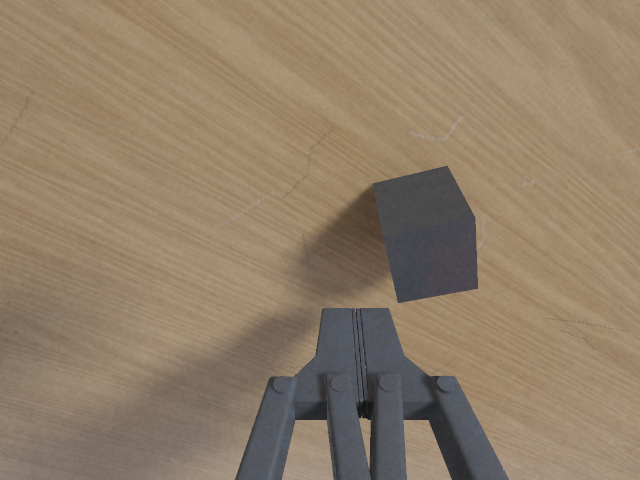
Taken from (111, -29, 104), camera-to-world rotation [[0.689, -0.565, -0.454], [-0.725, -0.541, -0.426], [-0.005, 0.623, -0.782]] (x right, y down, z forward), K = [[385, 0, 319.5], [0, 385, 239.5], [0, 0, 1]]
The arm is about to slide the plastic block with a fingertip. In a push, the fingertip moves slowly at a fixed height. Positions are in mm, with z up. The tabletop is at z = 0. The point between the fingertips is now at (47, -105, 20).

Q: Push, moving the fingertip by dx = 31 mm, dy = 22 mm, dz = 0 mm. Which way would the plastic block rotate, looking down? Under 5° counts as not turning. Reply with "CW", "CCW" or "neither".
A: CW

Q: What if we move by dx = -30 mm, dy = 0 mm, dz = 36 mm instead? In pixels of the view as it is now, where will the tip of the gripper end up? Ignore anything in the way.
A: (289, 461)

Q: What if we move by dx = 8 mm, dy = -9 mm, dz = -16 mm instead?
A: (385, 284)

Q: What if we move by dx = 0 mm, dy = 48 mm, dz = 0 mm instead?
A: (235, 238)

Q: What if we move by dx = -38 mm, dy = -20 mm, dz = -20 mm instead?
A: (321, 344)

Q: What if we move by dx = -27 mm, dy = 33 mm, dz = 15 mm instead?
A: (214, 347)

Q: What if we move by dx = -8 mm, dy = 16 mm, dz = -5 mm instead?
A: (304, 294)

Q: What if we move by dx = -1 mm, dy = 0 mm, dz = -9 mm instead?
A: (351, 299)
